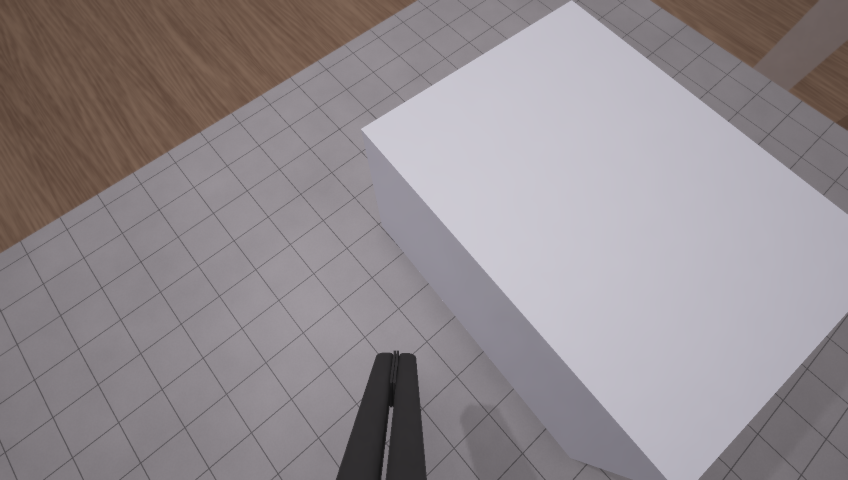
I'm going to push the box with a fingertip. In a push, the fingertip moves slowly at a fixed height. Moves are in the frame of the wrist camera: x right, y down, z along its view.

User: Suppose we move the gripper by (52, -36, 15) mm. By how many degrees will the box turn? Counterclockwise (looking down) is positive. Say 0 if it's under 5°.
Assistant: 0

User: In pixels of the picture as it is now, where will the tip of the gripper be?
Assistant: (522, 265)

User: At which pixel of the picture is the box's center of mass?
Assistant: (570, 236)

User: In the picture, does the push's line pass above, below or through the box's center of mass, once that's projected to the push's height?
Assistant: Through it

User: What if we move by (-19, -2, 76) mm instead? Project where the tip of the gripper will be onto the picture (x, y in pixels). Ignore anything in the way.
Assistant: (371, 318)

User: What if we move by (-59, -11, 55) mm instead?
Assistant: (289, 309)
